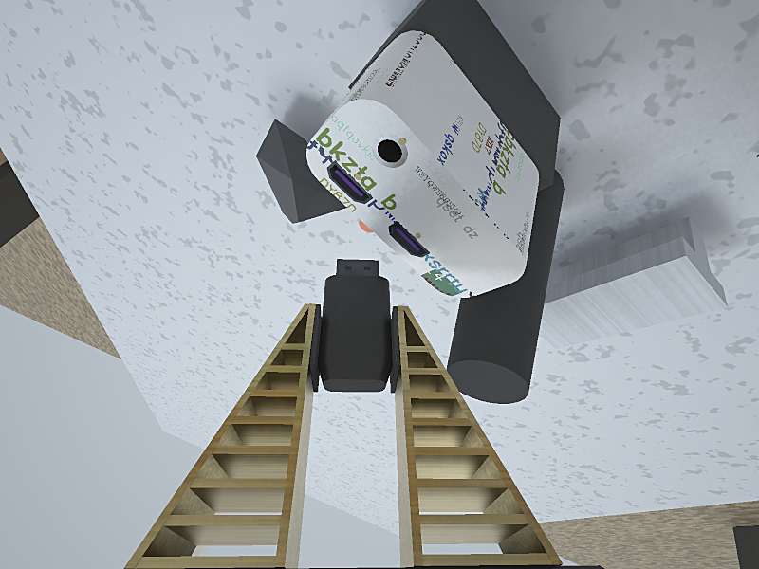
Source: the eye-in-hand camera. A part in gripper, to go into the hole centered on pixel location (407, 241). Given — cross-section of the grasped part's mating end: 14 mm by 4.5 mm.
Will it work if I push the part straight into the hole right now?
Not yet. Tilt the part's back end 18° left and 7° away from the camera, pivoting on its leading end. Twist it 39° clockwise, as seen from its back end. Move the part 11.9 mm right and 10.9 mm toward the camera. Then slide it straight in.
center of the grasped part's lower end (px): (357, 263)
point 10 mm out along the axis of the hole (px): (398, 262)
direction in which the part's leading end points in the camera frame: [-0.01, -0.76, 0.65]
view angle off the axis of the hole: 46°
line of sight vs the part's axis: 47°
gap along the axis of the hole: 8.7 mm
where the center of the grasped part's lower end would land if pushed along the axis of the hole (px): (366, 246)
